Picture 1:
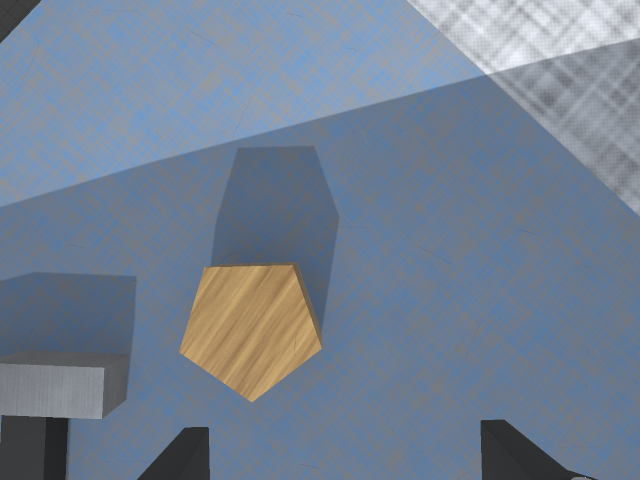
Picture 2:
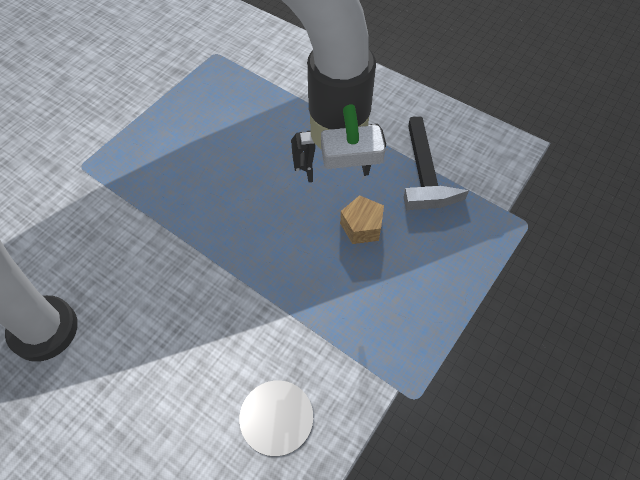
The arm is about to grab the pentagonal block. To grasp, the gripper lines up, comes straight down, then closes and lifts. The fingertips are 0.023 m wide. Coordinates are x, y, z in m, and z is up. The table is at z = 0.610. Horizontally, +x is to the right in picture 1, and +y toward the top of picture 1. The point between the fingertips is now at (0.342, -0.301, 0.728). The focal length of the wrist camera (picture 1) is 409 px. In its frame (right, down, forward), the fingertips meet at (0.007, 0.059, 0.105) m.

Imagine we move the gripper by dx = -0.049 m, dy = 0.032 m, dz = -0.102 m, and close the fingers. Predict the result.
A finger hits the pentagonal block on the way in.

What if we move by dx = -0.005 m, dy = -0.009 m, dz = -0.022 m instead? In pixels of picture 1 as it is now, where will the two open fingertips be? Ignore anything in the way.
(212, 461) and (437, 456)

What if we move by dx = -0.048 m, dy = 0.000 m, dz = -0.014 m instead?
(58, 444) and (297, 438)
